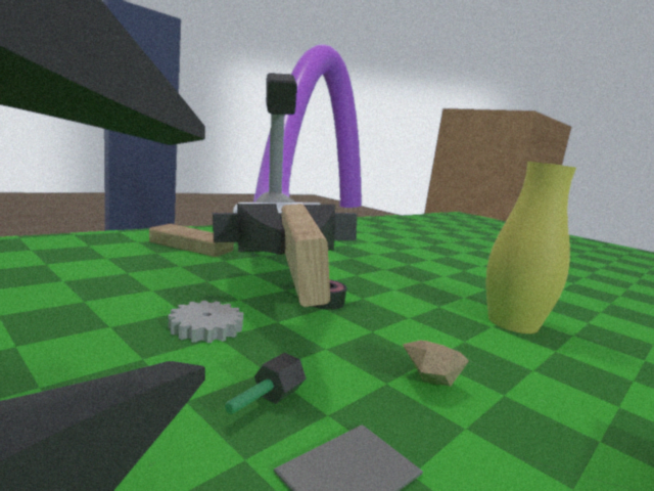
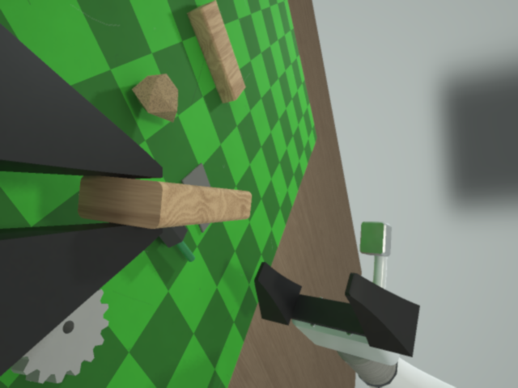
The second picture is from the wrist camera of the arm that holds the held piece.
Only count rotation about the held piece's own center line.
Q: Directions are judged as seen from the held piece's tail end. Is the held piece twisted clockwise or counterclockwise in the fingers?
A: Clockwise

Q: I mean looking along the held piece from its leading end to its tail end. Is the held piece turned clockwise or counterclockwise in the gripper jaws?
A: Counterclockwise

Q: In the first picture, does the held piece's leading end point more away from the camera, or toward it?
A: Toward

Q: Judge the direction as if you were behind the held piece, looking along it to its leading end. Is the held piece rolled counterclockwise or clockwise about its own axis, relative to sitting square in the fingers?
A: Clockwise
